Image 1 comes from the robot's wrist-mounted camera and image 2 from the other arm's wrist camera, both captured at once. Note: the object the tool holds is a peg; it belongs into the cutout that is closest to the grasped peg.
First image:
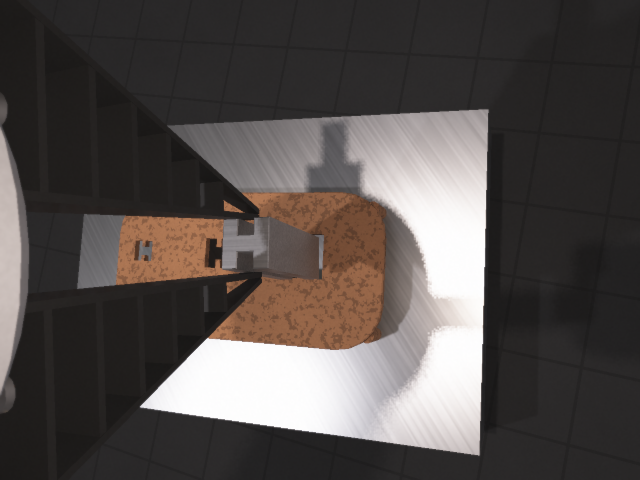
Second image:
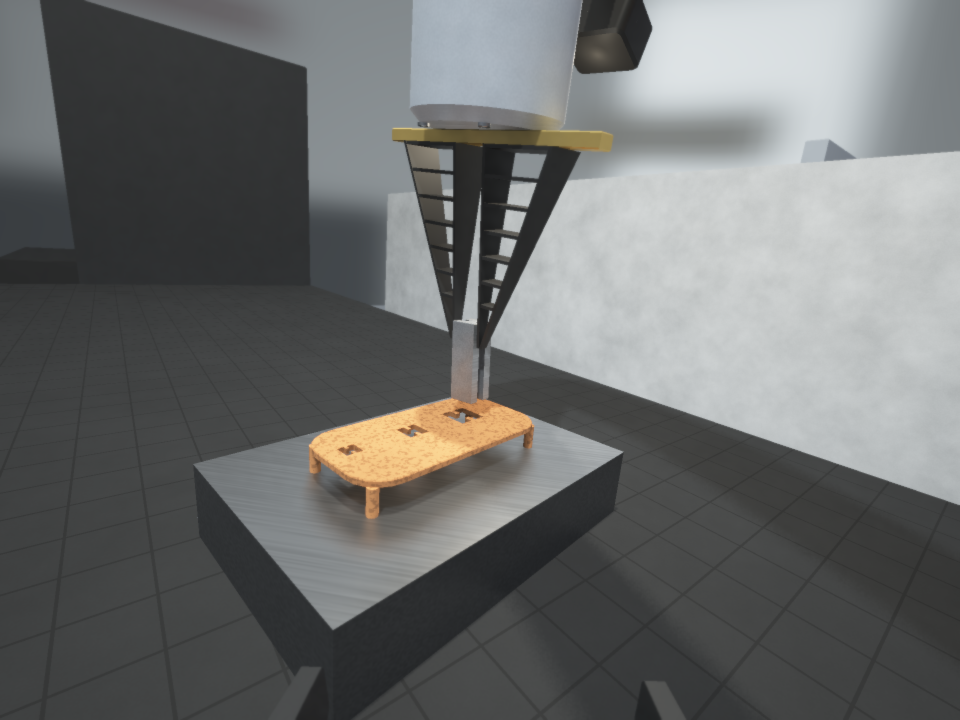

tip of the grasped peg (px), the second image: x=469, y=398
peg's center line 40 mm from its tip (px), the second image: x=472, y=325
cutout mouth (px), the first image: x=301, y=256
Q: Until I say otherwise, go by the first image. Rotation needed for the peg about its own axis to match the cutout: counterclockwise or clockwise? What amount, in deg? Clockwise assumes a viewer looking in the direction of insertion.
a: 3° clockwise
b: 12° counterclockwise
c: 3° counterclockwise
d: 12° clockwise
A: a
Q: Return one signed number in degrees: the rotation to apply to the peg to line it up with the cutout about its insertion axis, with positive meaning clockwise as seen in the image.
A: 3
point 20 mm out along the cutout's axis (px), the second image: x=465, y=380
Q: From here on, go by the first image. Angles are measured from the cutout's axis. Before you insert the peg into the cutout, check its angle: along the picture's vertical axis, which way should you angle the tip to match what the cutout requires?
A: Up
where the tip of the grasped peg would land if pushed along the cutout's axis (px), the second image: x=468, y=415
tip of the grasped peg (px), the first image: x=299, y=258
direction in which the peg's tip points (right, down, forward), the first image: [0.33, 0.14, 0.93]
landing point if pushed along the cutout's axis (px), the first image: x=309, y=260
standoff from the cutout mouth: 10 mm
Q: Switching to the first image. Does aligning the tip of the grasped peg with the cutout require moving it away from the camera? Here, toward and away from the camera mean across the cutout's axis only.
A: yes
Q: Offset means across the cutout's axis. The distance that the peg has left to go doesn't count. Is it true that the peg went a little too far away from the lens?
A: No
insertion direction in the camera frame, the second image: [-0.08, 0.97, 0.25]
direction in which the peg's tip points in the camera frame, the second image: [-0.04, 0.97, 0.23]
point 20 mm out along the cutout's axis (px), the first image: x=280, y=251
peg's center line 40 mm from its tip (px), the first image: x=248, y=244
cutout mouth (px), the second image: x=462, y=415
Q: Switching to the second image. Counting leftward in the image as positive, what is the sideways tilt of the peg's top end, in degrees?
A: 2°
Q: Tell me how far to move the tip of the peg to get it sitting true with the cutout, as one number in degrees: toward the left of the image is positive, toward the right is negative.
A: 2°
